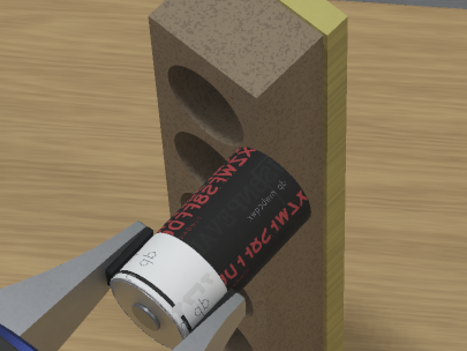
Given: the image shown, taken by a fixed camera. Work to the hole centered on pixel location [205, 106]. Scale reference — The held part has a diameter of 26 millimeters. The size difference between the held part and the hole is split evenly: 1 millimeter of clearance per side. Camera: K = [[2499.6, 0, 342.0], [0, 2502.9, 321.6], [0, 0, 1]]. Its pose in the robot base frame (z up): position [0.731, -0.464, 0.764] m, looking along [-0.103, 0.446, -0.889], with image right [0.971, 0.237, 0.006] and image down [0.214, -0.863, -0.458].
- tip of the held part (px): [273, 183]
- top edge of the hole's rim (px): [169, 68]
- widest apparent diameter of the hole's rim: 104 px
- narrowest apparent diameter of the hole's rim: 38 px
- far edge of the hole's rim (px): [192, 119]
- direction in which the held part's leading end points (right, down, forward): [0.63, -0.69, 0.36]
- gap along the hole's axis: 9 mm
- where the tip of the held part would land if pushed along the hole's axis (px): [297, 160]
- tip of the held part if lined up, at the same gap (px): [182, 128]
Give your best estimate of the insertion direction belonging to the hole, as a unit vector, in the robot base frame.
[0.46, 0.89, 0.00]
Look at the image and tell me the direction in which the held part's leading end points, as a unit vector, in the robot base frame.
[0.43, 0.90, 0.00]
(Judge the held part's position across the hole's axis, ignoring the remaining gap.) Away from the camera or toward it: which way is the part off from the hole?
toward
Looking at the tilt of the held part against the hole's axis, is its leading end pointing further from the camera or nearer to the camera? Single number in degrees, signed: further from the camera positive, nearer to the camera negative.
1.0
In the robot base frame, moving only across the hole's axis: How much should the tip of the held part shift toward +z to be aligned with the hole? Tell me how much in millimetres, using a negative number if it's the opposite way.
-8
